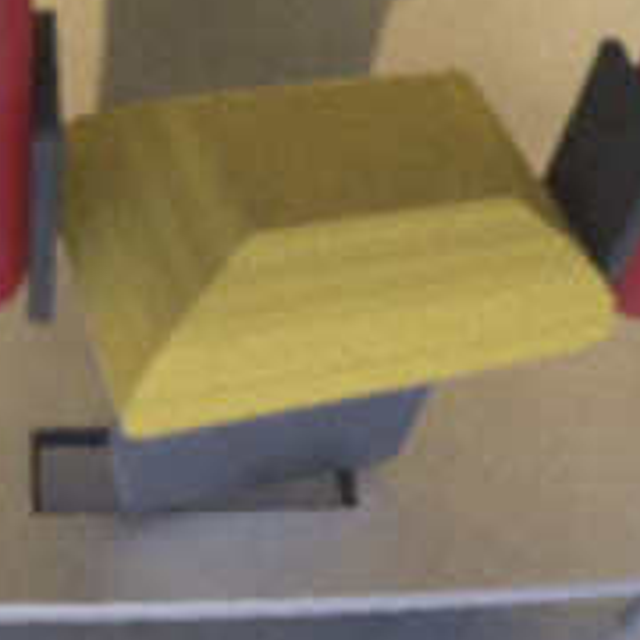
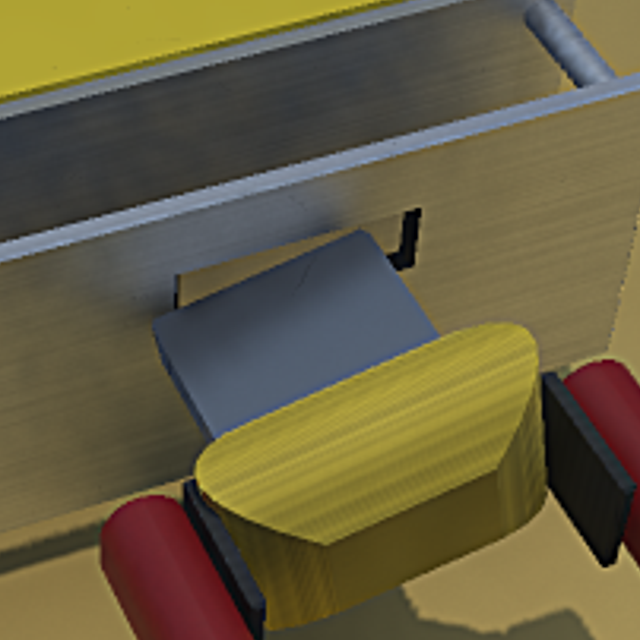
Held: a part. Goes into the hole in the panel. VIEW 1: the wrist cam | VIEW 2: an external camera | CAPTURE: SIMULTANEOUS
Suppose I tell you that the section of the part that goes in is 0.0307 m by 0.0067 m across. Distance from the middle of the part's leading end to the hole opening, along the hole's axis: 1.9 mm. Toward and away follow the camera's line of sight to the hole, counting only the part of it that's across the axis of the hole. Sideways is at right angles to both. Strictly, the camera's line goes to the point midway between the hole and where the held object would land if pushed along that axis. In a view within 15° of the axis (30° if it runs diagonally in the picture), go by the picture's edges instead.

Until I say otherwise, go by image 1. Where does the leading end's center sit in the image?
(254, 461)
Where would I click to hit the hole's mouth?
(194, 468)
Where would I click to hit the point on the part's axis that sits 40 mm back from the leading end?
(336, 197)
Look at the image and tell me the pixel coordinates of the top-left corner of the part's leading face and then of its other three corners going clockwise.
(113, 462), (368, 412), (389, 460), (130, 514)
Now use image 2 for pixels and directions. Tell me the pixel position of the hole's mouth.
(297, 271)
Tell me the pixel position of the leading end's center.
(260, 290)
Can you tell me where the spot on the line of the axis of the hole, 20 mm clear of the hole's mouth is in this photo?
(363, 373)
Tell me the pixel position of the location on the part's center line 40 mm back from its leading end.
(395, 508)
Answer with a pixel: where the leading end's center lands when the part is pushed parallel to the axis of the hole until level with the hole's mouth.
(254, 280)
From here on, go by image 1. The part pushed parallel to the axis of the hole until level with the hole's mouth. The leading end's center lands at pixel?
(251, 471)
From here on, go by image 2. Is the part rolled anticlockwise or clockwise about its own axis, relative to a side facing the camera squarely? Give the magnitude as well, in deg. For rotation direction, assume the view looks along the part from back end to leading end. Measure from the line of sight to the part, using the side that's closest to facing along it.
Clockwise, 13 degrees
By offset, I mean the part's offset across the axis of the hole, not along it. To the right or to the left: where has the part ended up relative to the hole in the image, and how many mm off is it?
To the left, 5.4 mm
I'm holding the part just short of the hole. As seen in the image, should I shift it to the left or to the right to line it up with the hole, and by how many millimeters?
To the right, 5.4 mm
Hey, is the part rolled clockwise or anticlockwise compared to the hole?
Anticlockwise
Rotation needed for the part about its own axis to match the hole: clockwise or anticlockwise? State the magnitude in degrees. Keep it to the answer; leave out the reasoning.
Clockwise, 12 degrees
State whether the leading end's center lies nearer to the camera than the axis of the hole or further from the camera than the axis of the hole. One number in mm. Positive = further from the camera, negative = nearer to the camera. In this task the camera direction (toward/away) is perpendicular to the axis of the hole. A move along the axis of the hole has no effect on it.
-3.1
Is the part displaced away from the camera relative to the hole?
No
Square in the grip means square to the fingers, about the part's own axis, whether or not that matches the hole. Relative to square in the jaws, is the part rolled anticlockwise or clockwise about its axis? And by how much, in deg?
Anticlockwise, 12 degrees
